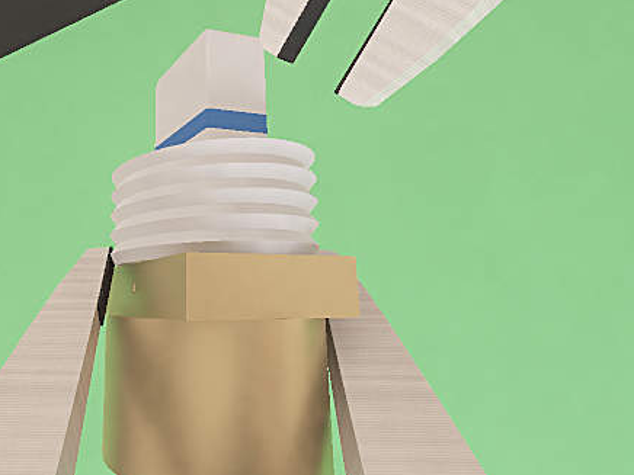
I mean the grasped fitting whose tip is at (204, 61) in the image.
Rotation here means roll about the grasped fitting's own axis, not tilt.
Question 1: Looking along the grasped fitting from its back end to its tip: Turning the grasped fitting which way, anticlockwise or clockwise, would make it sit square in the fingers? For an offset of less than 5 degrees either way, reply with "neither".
anticlockwise
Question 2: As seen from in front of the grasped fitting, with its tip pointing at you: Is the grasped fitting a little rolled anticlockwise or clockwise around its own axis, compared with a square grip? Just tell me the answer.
anticlockwise
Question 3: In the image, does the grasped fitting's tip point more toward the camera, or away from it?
away
